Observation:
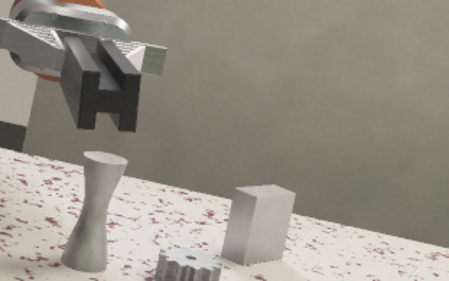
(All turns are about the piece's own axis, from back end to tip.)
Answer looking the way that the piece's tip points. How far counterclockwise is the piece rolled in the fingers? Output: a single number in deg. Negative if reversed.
-6.1

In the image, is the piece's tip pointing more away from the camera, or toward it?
toward
